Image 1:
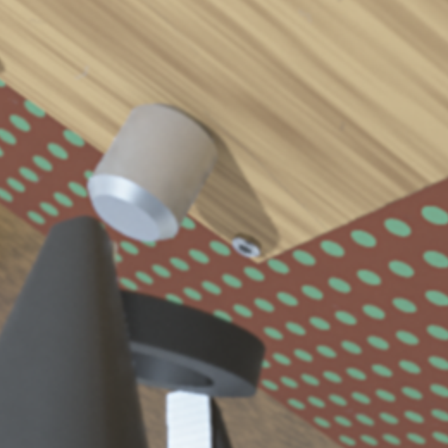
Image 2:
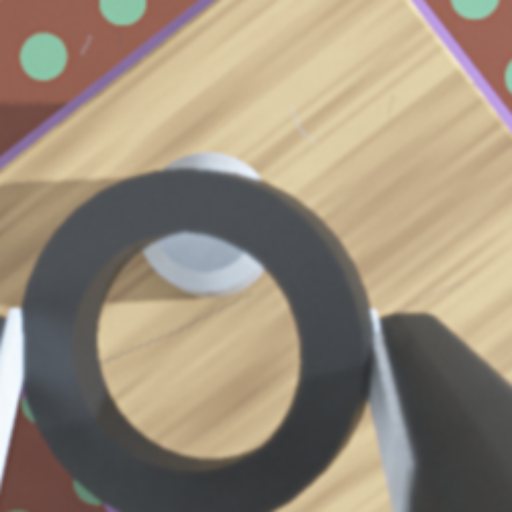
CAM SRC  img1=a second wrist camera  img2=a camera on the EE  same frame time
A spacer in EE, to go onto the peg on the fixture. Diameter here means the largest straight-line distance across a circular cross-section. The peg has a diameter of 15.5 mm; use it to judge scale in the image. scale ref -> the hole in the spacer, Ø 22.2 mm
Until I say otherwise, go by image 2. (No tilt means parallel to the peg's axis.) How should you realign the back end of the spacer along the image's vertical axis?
Tilt it up
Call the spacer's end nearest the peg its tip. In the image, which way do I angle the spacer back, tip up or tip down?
Tip down
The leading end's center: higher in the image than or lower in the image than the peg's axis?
lower
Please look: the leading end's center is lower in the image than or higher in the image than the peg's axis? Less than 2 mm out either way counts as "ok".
lower
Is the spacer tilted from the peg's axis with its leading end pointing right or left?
right
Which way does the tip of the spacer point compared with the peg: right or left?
Right
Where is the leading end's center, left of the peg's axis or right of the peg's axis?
right
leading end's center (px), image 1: (147, 321)
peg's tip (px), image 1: (126, 218)
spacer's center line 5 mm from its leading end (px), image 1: (138, 356)
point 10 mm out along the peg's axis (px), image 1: (94, 271)
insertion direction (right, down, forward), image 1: [0.46, -0.83, 0.31]
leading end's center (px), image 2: (203, 346)
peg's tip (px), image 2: (204, 220)
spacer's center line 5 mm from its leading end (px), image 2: (186, 352)
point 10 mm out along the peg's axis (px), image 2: (199, 208)
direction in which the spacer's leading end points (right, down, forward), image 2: [0.32, -0.15, 0.94]
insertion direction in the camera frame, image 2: [0.07, -0.02, 1.00]
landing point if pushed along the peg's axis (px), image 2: (212, 347)
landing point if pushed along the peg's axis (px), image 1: (199, 228)
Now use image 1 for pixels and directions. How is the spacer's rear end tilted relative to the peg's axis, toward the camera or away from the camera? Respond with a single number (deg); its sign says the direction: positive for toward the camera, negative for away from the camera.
-7
